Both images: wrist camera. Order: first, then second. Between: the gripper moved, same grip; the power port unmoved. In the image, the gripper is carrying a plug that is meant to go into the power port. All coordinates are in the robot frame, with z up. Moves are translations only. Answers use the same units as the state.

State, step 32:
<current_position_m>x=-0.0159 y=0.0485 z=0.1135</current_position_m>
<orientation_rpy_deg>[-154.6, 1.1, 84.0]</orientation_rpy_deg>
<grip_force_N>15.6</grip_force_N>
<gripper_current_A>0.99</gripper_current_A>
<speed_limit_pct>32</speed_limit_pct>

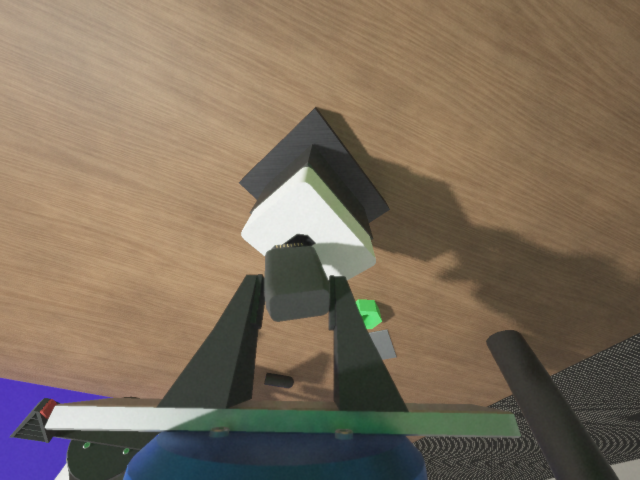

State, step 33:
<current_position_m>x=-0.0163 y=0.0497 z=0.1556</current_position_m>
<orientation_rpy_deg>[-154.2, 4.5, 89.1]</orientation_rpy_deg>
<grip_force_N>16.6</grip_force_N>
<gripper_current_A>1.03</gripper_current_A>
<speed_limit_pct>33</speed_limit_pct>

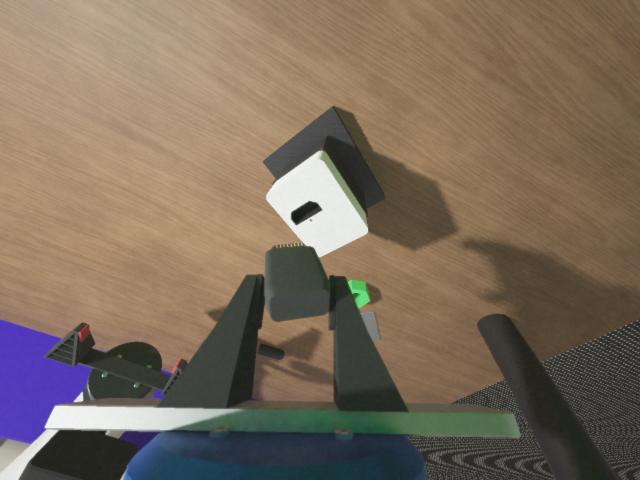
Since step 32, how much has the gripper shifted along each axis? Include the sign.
x=-0.0004 y=0.0012 z=0.0421
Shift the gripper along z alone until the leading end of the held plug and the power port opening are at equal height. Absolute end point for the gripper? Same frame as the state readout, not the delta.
x=-0.0163 y=0.0497 z=0.1104
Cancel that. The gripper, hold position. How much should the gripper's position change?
x=0.0000 y=0.0000 z=0.0000
